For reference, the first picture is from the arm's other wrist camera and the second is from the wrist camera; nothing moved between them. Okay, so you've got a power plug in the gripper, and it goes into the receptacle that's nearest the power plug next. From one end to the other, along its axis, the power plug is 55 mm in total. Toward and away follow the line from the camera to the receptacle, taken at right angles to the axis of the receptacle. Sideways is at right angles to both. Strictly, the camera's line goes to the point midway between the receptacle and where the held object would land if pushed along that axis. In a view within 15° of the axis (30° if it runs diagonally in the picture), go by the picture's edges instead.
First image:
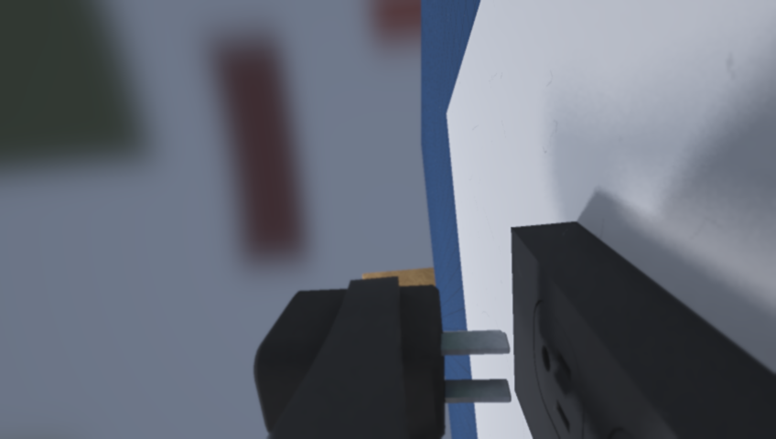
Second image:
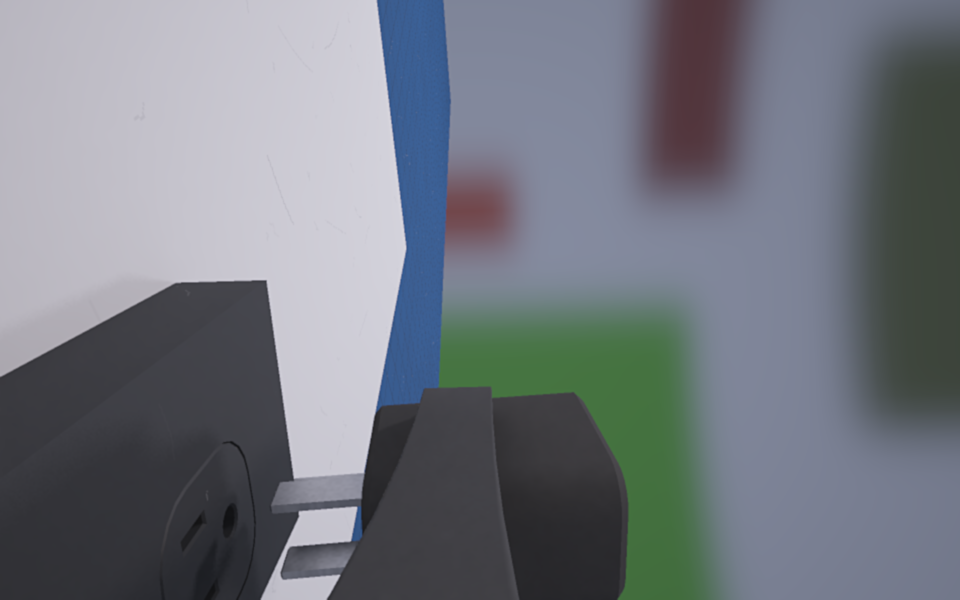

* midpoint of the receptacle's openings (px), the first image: (554, 374)
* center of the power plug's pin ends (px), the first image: (505, 353)
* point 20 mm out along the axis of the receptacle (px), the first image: (462, 381)
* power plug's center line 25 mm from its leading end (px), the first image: (401, 355)
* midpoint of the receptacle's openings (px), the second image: (215, 545)
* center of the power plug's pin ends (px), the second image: (286, 511)
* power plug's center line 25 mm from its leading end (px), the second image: (430, 499)
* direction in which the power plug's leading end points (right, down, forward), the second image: [-1.00, 0.06, -0.07]
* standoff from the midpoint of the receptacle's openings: 8.5 mm
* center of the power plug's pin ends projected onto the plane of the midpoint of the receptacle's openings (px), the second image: (237, 512)
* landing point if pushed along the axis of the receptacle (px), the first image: (542, 350)

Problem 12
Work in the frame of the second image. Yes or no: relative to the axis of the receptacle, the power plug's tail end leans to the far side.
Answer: yes

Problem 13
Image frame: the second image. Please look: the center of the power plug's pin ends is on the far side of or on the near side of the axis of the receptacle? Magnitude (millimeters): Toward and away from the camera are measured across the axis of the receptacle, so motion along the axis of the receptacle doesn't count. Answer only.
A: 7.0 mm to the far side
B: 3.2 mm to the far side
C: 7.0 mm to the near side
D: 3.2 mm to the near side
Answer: A

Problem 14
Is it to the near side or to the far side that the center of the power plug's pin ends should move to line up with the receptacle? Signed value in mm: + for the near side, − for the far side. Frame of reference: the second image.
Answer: +7.0

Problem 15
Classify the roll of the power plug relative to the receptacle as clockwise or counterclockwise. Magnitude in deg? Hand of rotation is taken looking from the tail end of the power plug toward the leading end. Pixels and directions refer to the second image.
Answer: 0 deg

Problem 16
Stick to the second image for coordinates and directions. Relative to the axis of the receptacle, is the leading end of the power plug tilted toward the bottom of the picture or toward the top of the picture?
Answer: down

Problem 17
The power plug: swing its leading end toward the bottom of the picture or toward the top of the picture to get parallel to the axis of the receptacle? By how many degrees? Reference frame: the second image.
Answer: 3 deg up

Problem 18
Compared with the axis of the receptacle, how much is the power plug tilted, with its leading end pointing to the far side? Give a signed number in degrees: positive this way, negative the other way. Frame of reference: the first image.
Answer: -5

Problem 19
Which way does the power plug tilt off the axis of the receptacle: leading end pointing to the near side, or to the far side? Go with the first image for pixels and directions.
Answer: near side

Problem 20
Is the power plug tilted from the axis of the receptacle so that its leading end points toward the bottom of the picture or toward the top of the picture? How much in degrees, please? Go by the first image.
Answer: 3 deg down
